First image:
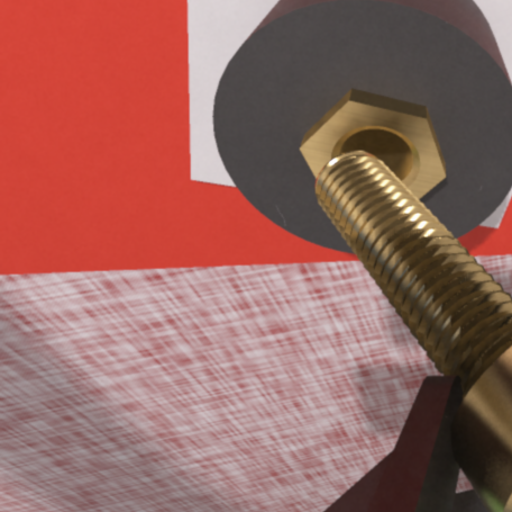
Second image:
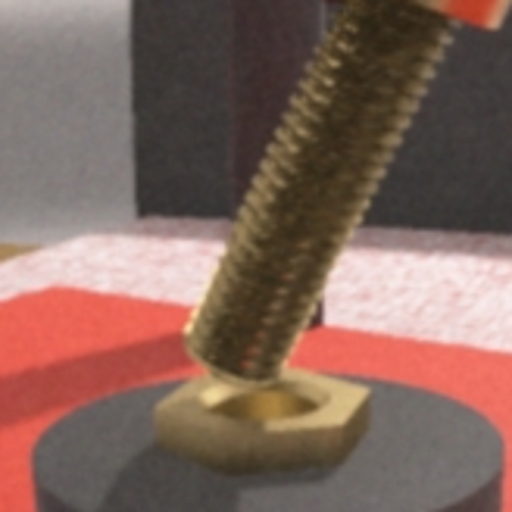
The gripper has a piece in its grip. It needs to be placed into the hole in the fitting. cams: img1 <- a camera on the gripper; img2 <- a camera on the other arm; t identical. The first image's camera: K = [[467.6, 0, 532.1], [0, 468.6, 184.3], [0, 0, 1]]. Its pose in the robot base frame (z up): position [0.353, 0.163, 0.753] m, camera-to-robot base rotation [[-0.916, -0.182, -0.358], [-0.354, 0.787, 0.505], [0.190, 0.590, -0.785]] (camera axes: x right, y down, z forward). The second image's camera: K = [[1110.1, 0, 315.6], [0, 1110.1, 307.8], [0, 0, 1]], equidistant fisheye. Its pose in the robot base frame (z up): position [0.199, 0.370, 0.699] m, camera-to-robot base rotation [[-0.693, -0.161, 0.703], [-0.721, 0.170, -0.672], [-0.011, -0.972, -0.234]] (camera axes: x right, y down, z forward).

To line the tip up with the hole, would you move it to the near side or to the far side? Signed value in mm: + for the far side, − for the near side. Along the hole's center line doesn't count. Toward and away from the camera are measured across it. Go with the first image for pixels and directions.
-2
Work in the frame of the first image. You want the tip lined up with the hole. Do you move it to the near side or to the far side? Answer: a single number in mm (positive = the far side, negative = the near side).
-2
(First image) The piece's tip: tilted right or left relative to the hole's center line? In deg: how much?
left, 27°
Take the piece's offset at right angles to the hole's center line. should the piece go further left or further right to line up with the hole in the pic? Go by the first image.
further right
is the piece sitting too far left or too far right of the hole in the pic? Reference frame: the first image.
too far left
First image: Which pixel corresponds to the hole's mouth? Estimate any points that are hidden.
(376, 163)
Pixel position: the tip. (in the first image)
(350, 181)
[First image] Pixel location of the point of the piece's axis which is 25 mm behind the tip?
(391, 230)
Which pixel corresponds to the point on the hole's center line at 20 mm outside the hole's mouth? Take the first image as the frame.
(371, 206)
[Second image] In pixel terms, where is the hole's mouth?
(264, 398)
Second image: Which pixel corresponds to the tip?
(231, 357)
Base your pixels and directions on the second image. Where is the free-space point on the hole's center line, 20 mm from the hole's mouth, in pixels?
(261, 293)
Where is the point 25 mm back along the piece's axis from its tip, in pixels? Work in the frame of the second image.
(284, 246)
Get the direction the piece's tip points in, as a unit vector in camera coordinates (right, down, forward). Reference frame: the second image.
[-0.41, 0.81, 0.43]
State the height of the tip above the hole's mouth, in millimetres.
7 mm
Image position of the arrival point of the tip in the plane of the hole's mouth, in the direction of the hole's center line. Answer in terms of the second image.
(232, 394)
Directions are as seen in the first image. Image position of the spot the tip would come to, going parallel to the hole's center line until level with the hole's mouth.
(353, 166)
